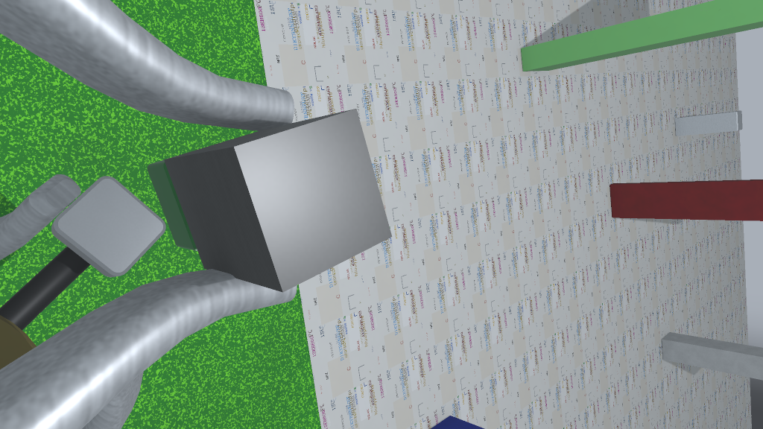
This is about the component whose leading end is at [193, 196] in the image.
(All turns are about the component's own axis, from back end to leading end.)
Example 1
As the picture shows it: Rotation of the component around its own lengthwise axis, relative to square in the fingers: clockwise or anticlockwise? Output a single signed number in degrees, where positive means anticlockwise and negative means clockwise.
+19
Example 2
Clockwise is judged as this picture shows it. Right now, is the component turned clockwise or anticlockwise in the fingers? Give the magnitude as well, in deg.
19 deg anticlockwise
